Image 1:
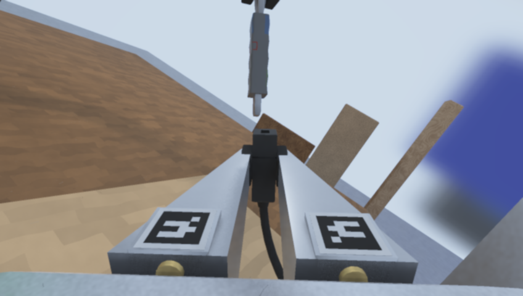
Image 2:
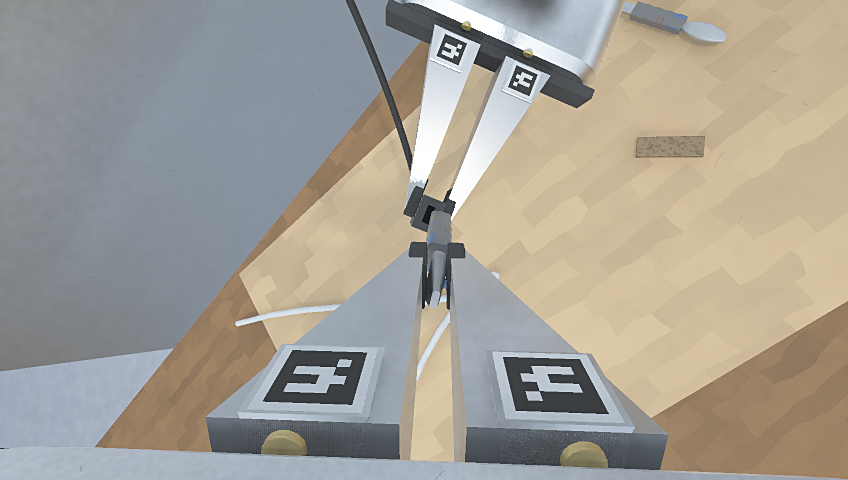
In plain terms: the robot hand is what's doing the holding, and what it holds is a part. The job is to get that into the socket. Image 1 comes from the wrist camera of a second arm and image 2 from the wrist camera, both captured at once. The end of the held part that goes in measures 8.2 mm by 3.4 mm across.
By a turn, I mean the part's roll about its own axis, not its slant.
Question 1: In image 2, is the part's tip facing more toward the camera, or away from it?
away
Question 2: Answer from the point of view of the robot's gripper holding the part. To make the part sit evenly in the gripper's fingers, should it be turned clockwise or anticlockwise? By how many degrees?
11° anticlockwise
